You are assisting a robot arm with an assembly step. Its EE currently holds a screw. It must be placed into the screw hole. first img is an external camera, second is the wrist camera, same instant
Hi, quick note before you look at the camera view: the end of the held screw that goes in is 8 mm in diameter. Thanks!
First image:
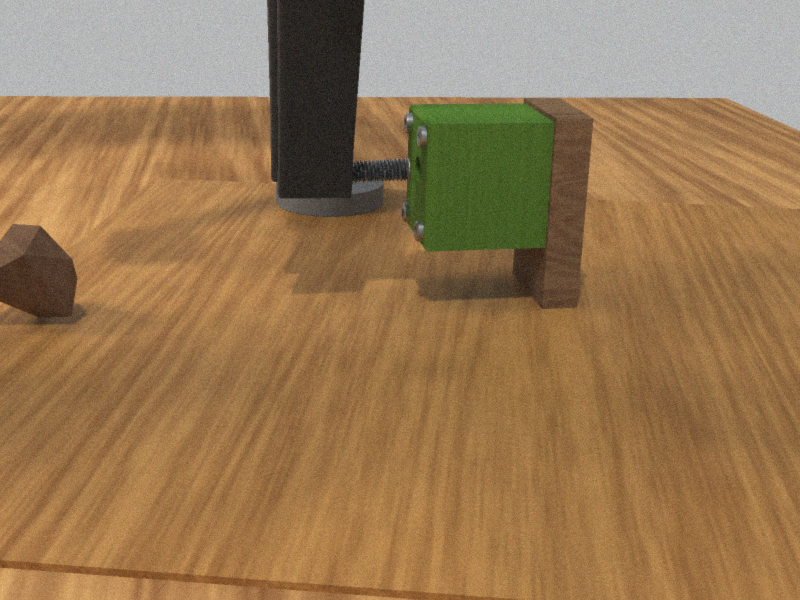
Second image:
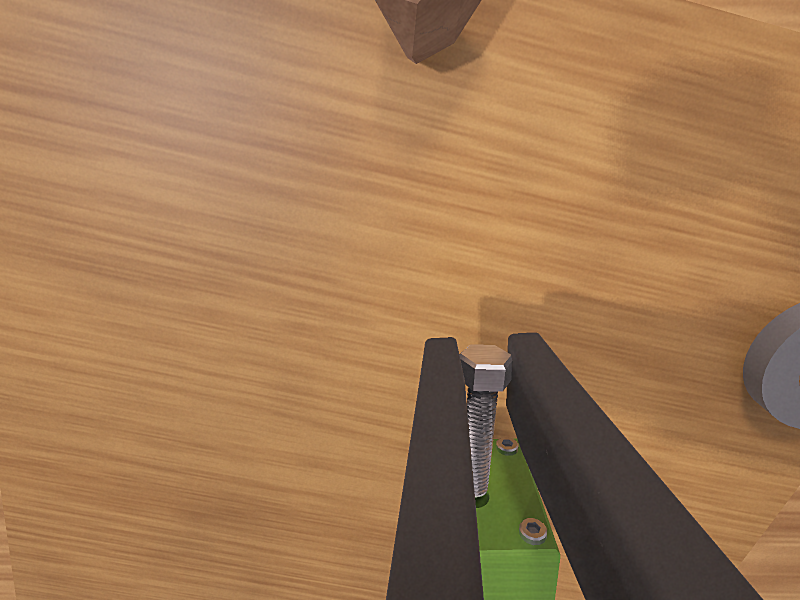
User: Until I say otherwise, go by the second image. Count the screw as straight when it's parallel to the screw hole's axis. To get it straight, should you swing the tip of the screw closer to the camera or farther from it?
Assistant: farther
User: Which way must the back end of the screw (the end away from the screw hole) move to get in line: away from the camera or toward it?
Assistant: Toward it
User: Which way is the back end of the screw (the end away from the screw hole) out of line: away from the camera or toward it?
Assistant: Away from the camera
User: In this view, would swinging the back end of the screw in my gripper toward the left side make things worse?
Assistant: No
